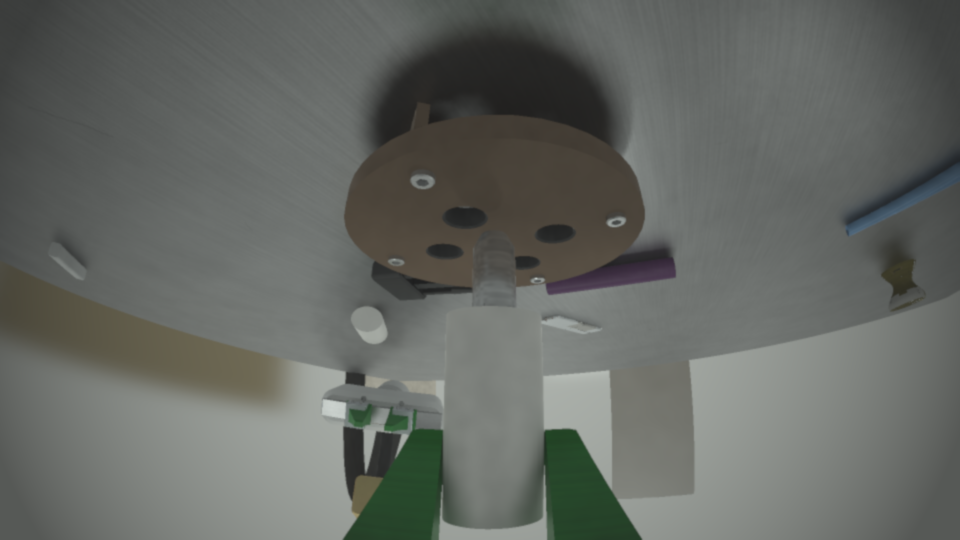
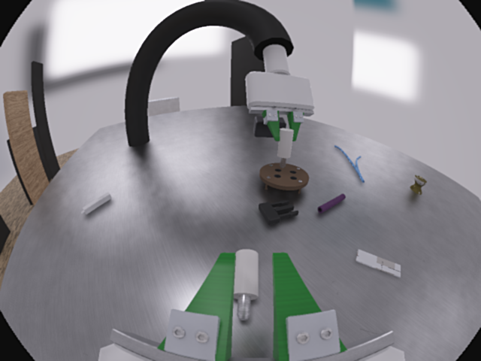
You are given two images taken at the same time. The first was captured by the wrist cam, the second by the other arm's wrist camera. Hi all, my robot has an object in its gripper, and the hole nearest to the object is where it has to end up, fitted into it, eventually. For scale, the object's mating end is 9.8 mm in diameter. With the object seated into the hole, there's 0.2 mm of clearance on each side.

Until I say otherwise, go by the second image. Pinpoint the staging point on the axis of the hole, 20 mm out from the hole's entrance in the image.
(279, 159)
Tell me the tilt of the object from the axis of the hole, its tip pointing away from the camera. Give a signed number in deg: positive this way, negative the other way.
0
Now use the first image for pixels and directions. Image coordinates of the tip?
(493, 236)
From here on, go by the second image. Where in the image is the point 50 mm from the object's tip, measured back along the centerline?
(285, 138)
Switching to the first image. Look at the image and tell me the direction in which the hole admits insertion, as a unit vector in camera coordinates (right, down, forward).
[0.01, -0.93, 0.37]
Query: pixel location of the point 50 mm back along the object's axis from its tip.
(494, 456)
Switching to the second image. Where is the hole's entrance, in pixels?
(278, 170)
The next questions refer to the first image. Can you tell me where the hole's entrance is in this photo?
(464, 218)
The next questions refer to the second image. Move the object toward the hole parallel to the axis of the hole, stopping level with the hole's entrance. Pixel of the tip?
(282, 170)
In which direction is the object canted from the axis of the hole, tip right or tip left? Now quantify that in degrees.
0°
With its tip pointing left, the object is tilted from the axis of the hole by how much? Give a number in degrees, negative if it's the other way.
0
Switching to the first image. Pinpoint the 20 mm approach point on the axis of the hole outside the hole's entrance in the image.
(463, 296)
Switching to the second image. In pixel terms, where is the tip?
(282, 167)
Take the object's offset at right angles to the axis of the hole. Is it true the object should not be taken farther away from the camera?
Yes
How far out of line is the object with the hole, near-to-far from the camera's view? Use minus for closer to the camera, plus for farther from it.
+2.7 mm
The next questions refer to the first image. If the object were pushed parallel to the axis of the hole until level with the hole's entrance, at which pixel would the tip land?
(493, 217)
